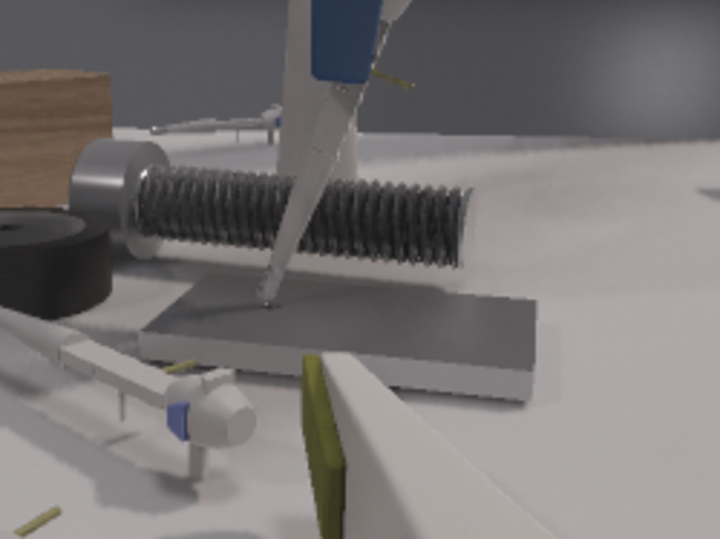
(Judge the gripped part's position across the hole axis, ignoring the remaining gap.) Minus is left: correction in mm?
1.3 mm
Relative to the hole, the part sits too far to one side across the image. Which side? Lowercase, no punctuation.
left
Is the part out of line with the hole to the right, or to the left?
left
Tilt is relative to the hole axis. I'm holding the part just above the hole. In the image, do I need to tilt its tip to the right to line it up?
Yes
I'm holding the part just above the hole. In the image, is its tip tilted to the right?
No
